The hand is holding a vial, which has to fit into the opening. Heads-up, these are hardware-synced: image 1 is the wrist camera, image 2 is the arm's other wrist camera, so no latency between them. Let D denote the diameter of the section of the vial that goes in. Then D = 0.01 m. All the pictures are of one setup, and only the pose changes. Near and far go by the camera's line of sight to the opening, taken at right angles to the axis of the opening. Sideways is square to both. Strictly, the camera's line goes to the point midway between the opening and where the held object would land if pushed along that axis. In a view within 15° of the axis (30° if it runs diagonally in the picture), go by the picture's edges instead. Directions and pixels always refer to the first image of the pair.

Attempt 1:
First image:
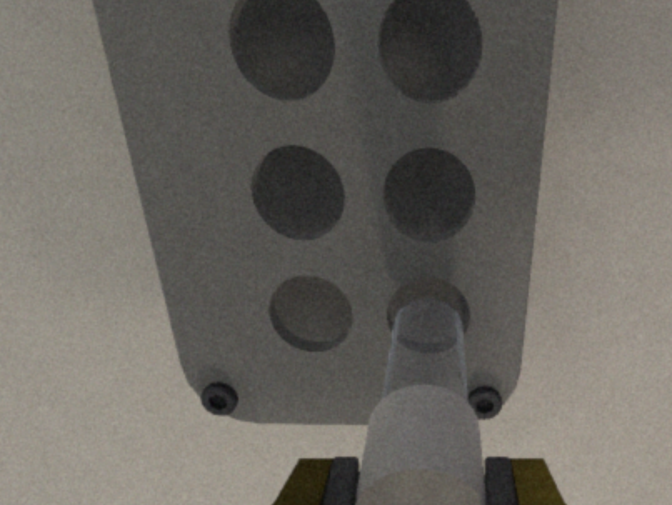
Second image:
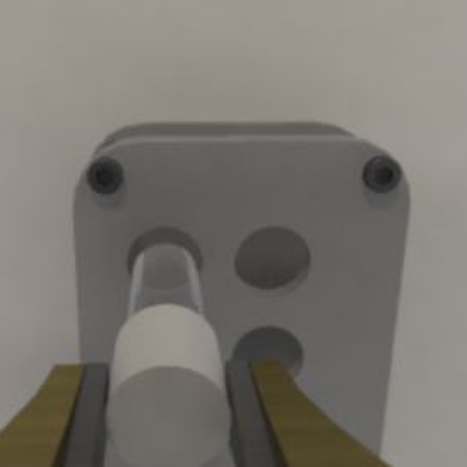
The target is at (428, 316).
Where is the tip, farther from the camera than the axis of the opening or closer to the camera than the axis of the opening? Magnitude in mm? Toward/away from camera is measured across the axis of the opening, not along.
0 mm
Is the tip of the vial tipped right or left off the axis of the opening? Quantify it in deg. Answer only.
0 degrees

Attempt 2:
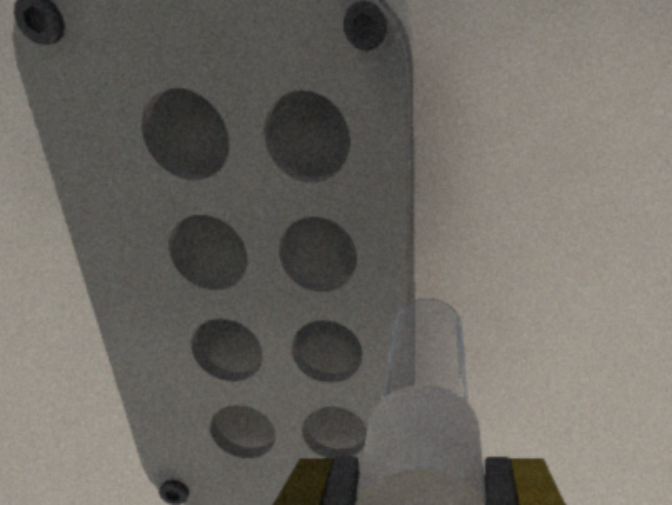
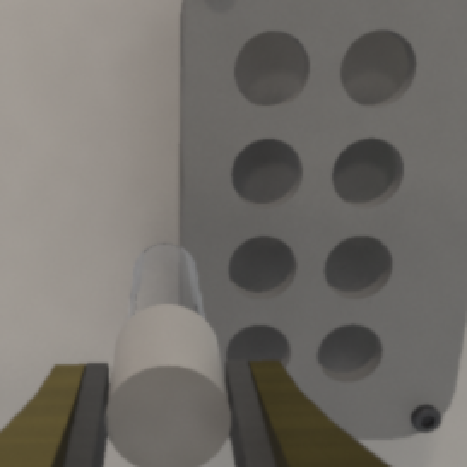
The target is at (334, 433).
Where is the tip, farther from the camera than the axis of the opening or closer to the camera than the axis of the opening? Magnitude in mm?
33 mm closer
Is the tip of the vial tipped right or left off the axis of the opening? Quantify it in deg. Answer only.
0 degrees

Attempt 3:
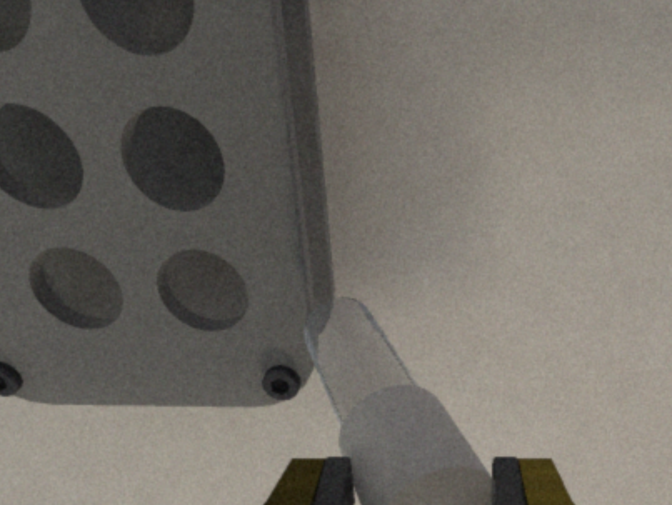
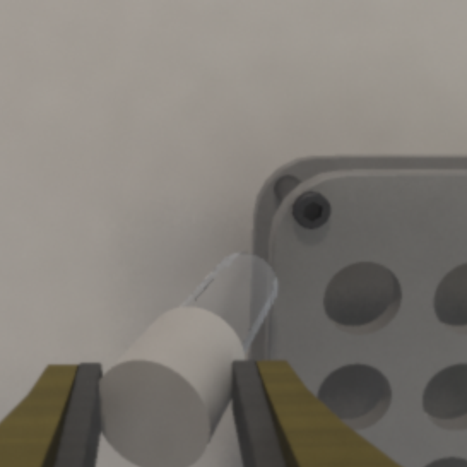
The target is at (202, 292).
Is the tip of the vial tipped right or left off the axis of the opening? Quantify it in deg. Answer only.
17 degrees left

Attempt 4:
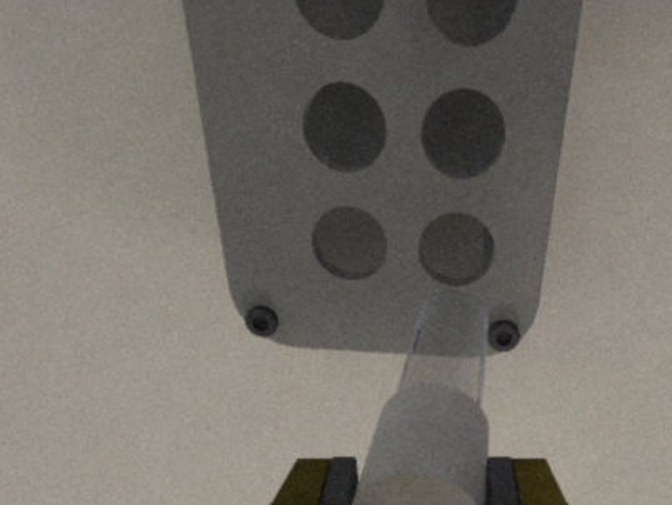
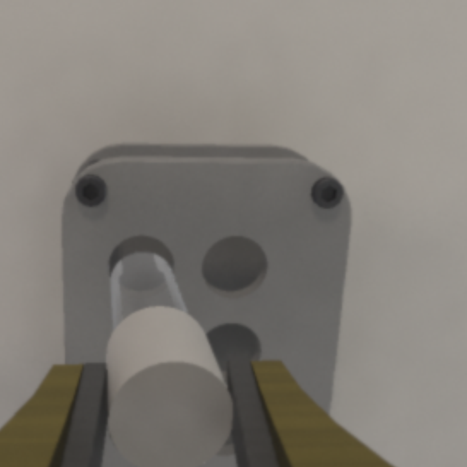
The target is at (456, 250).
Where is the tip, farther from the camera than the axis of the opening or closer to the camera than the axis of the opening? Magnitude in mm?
4 mm farther
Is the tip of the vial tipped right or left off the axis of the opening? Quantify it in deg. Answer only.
3 degrees right

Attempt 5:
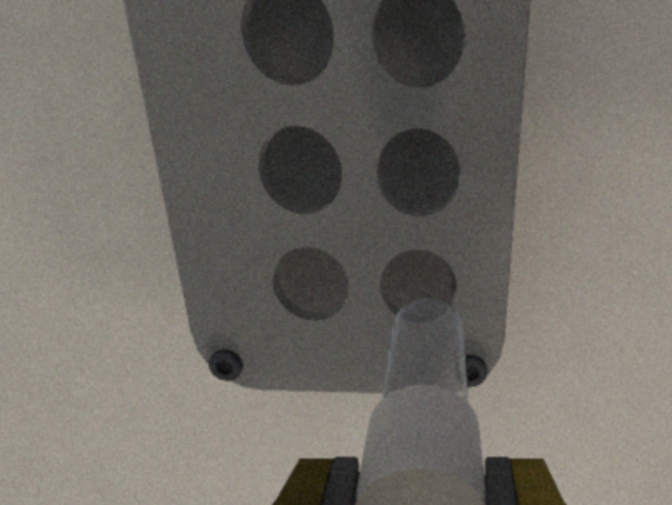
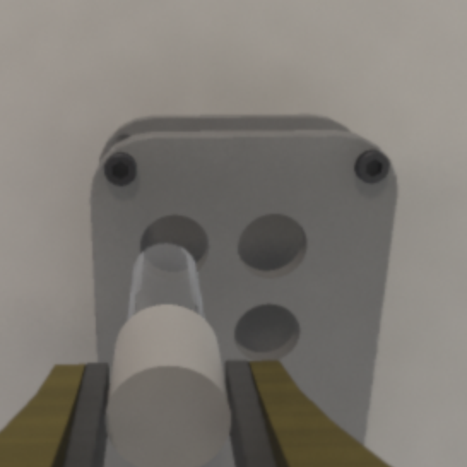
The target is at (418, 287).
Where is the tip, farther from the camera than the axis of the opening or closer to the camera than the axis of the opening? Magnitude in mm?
1 mm farther
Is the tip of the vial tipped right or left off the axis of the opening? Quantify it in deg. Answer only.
1 degree left
